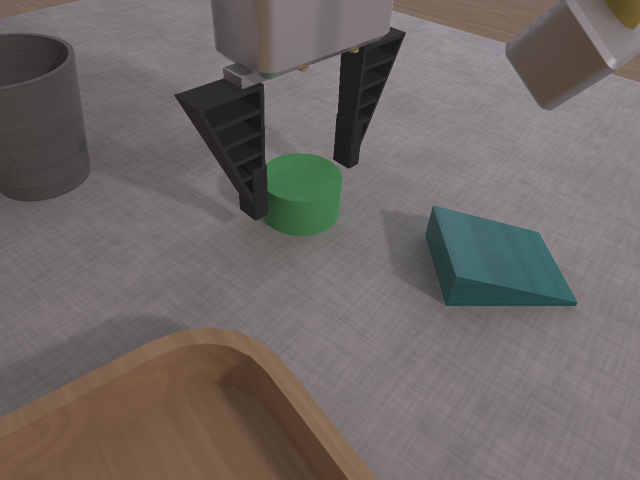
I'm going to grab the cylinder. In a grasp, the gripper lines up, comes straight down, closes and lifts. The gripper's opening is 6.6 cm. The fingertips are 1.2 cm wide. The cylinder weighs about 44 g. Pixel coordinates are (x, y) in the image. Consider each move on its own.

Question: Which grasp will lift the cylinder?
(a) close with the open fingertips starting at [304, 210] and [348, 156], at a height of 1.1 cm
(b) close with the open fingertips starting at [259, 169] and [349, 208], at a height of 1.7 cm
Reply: (b)

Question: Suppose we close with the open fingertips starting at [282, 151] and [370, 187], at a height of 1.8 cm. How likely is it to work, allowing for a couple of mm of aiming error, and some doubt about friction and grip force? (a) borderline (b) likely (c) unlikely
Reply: c

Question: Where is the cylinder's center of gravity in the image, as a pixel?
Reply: [300, 193]
